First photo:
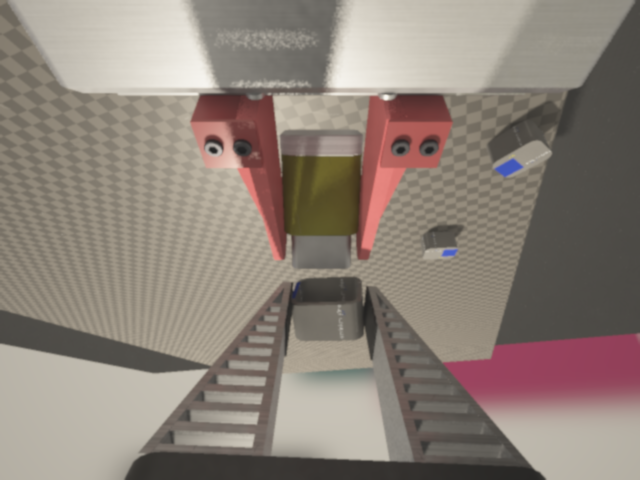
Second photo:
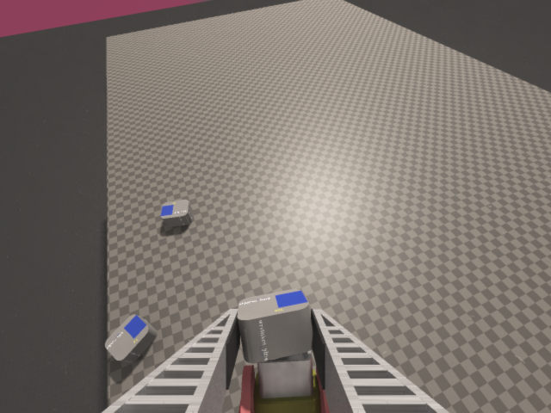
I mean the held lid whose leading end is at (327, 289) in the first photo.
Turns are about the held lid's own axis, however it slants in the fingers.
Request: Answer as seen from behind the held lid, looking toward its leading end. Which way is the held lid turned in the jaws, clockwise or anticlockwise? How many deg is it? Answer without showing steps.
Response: anticlockwise, 6 degrees
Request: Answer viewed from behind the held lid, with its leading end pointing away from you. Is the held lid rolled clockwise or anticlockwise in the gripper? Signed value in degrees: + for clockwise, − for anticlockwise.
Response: -6
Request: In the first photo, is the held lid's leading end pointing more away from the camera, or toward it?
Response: toward
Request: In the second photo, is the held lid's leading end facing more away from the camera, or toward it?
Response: away
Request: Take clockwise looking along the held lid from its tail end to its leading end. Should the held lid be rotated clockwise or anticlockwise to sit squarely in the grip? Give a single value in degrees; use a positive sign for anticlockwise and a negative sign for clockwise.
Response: -6
